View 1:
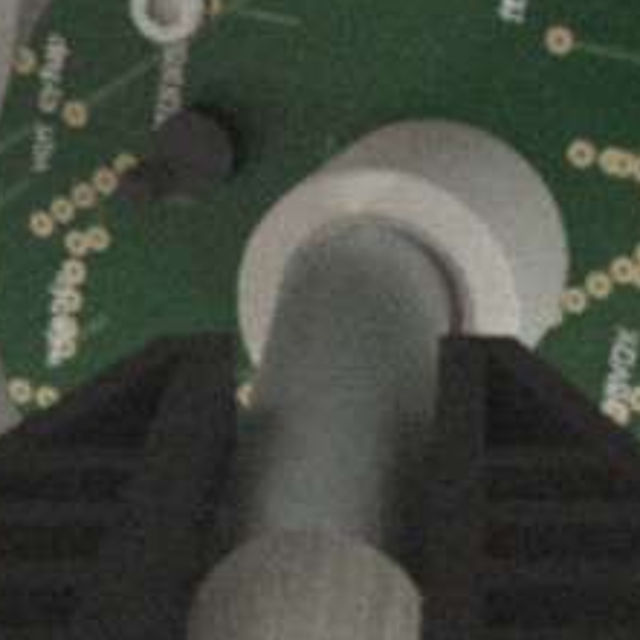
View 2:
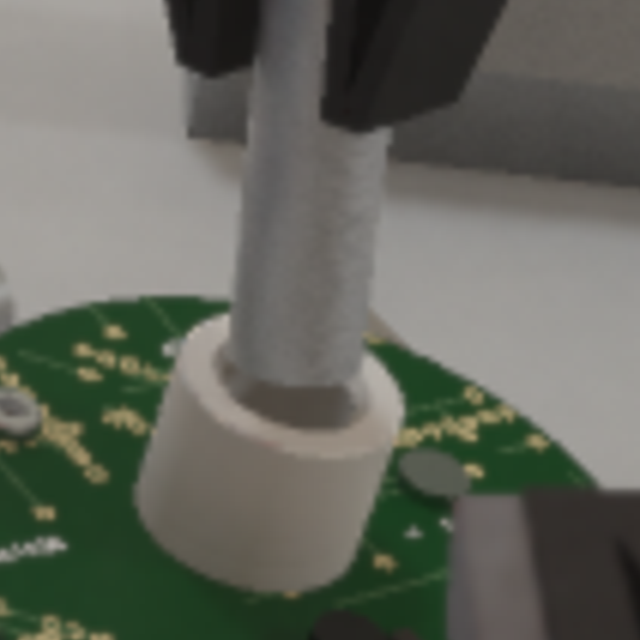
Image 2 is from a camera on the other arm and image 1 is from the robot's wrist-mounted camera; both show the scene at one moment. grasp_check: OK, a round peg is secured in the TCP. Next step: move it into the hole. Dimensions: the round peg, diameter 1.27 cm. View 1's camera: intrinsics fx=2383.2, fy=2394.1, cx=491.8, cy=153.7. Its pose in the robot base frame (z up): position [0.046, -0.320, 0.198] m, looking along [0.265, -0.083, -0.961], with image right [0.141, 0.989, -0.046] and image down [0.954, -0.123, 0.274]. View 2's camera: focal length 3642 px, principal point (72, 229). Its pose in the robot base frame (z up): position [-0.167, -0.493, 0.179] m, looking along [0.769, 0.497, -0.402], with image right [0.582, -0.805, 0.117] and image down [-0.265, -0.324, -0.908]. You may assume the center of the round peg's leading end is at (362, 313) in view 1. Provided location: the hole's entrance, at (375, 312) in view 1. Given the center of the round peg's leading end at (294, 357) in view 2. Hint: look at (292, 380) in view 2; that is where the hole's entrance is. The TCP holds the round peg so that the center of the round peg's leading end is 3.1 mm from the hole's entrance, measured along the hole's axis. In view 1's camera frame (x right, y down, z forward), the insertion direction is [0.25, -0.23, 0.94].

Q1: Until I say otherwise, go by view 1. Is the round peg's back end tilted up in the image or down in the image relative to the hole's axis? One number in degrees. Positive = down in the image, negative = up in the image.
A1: 1.0
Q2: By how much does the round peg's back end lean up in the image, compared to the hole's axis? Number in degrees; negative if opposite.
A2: -1.0
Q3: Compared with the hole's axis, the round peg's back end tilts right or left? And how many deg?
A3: 14.2° right
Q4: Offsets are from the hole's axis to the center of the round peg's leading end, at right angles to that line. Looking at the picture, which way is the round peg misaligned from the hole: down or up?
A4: Up
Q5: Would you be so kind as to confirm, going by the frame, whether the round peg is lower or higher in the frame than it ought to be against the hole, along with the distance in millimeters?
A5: Higher, 0.9 mm
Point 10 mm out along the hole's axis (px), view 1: (334, 354)
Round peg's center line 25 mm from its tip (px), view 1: (341, 440)
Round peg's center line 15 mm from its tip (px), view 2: (310, 208)
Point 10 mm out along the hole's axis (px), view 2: (321, 295)
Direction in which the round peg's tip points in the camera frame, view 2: [-0.07, 0.92, 0.39]
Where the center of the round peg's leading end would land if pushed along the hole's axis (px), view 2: (286, 383)
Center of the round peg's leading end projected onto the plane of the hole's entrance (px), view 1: (374, 301)
